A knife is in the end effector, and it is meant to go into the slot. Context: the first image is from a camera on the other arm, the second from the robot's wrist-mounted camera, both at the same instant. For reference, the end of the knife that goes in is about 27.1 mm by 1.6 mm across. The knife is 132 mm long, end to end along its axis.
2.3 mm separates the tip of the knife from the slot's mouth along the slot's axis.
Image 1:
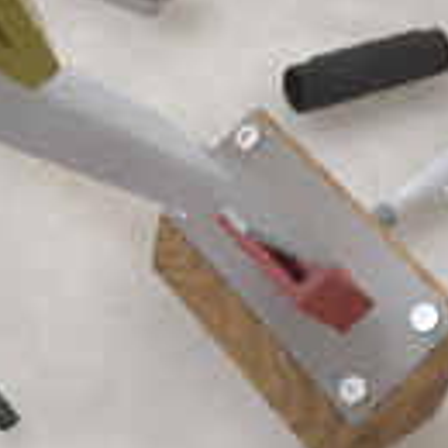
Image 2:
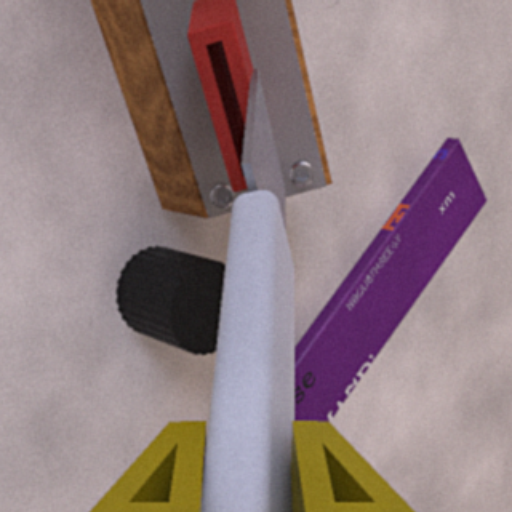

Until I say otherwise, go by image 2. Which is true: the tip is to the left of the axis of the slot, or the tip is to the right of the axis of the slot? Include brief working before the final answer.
Tip at (269, 128), slot at (232, 111)
Gap along the axis ≈ 2.3 mm
Pushed straight in, it lands at (269, 125)
Its miss has a component of 35.8 px to the right
Scale that way ≈ 4.53 px/mm
Offset = 35.8 / 4.53 = 7.9 mm
Final answer: Right
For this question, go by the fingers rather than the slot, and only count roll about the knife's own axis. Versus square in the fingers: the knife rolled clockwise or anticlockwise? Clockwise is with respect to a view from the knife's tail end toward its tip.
Anticlockwise
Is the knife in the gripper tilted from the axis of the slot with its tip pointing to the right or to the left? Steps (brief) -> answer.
Tip at (269, 128)
50 mm back along its center line: (263, 238)
If it were straight, that would be at (277, 218)
The difference has a component of 14.1 px to the left
At about 5.62 px/mm, that's 14.1 / 5.62 = 2.5 mm
Its tail end leans asin(2.5 / 50) = 3° that way, so its tip points to the right
Final answer: Right
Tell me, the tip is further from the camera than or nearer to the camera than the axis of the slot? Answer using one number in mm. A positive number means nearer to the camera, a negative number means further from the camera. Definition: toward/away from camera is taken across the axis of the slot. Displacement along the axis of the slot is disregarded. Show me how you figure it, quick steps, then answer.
Image 2: tip at (269, 128), slot at (232, 111)
Image 1: tip at (295, 220), slot at (259, 231)
Let g be the gap along the axis, d the offset away from image 2's camera, and s the offset to the right in image 2
s ≈ 7.9 mm
In image 2 it looks 3.4 mm out along the axis: 0.28 g + 0.96 d - 0.06 s = 3.4
In image 1 it looks -4.8 mm out along the axis: 0.43 g - 0.82 d - 0.38 s = -4.8
Solving: g = 2.3 mm, d = 3.4 mm
Final answer: -3.4
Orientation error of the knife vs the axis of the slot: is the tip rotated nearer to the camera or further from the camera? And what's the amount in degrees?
Nearer, 4°
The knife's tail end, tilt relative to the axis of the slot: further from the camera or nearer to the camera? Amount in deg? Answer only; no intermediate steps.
Further, 4°
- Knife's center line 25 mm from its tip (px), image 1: (247, 198)
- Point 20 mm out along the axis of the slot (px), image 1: (220, 206)
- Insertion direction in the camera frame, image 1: [0.57, 0.23, 0.79]
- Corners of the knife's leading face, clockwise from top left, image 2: (253, 68), (257, 68), (283, 183), (280, 184)
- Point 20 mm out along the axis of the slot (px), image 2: (232, 141)
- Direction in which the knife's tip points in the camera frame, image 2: [0.05, -0.67, 0.74]
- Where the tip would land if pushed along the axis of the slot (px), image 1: (298, 223)
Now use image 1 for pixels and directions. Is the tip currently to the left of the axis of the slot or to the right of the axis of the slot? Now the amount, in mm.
Right, 8.6 mm
